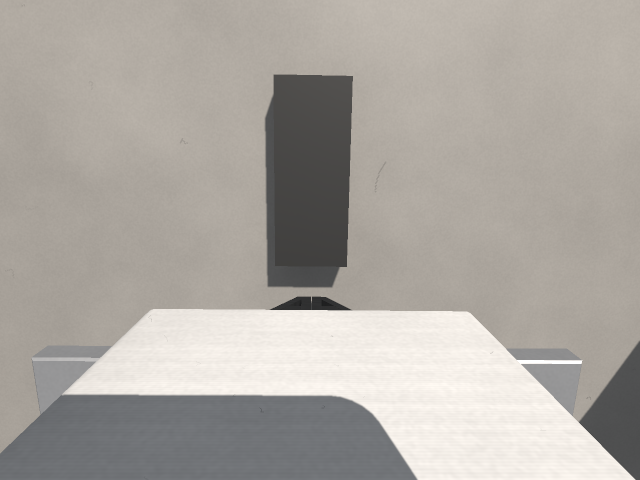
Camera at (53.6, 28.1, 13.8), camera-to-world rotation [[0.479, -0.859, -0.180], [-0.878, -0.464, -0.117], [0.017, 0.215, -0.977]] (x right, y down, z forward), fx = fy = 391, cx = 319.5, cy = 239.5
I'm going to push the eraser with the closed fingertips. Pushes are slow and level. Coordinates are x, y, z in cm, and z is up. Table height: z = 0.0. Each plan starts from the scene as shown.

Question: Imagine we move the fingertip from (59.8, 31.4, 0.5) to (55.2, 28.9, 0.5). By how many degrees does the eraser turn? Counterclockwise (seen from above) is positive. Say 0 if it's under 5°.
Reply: 0

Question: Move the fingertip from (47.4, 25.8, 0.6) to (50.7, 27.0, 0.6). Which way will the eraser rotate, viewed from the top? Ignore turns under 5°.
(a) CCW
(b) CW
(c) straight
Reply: c

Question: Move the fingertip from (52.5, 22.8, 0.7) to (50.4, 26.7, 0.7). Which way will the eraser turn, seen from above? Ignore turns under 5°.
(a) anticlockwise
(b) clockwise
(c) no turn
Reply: b

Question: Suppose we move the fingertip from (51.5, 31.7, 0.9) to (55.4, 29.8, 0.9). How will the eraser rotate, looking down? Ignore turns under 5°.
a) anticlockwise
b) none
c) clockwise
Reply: c
